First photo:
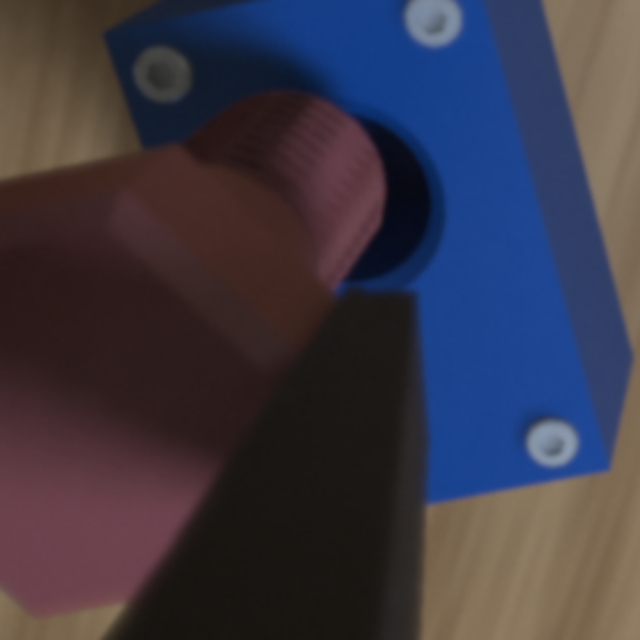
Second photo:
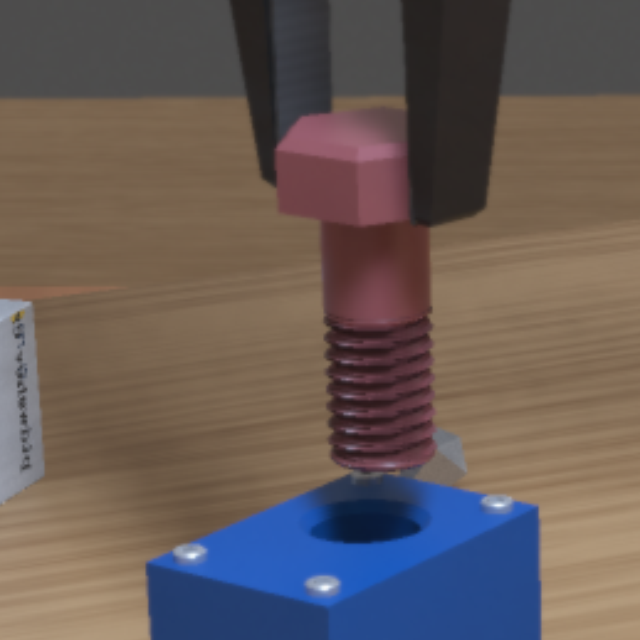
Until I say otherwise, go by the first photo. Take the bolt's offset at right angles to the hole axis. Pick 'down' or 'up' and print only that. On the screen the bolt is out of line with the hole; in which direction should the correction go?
down
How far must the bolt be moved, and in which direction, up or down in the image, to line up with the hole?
6.0 mm down
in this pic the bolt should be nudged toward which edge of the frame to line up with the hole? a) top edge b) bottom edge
b
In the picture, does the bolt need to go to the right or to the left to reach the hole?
It needs to go to the right.
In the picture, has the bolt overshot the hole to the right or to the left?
It has overshot to the left.
